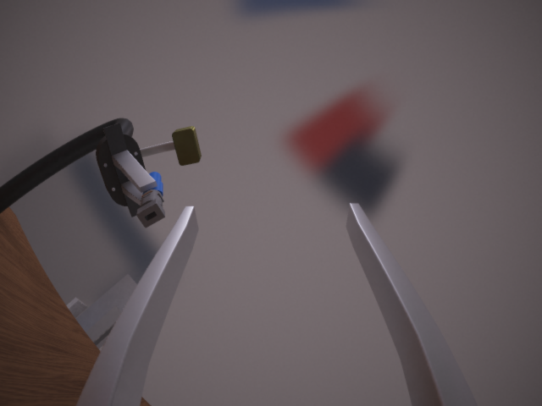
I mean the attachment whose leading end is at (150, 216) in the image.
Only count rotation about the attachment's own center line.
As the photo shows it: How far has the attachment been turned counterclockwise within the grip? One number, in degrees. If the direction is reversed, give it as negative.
14
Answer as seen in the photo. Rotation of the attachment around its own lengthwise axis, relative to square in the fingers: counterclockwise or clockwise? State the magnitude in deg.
14° counterclockwise
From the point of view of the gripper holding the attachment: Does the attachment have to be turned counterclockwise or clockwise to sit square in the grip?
Counterclockwise
